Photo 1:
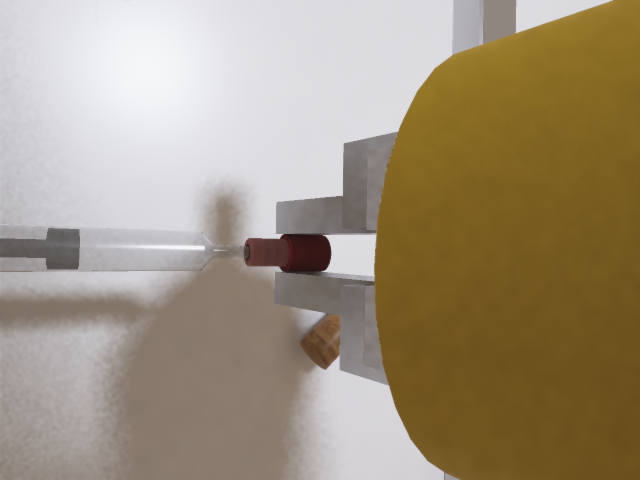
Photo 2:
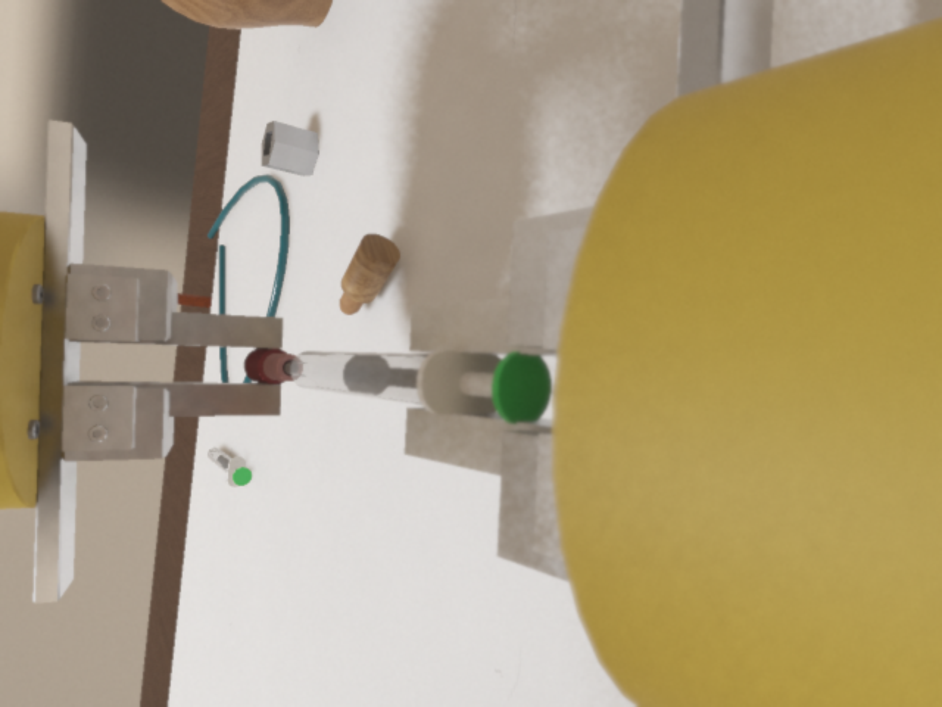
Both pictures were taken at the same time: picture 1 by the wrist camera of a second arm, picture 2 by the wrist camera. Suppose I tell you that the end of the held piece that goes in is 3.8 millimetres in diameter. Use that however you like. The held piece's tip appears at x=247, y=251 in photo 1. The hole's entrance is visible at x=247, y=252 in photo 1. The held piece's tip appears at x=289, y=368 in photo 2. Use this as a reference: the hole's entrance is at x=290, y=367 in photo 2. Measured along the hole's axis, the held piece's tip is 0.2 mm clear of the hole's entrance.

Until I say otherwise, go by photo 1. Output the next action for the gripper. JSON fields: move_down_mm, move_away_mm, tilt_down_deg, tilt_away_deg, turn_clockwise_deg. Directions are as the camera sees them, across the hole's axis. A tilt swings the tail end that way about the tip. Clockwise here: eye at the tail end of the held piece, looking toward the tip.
{"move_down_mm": 0.1, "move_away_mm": 0.4, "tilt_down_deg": 0, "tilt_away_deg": -1, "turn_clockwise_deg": 0}
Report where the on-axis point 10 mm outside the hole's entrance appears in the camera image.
x=211, y=251
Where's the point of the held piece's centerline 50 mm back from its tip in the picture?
x=33, y=248
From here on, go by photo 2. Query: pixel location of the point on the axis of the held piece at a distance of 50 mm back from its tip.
x=380, y=375
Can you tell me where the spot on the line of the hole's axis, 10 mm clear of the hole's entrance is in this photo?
x=304, y=369
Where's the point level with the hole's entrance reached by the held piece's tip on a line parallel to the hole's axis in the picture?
x=289, y=368
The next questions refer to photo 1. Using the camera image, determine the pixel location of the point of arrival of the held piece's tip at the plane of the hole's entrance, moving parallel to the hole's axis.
x=248, y=251
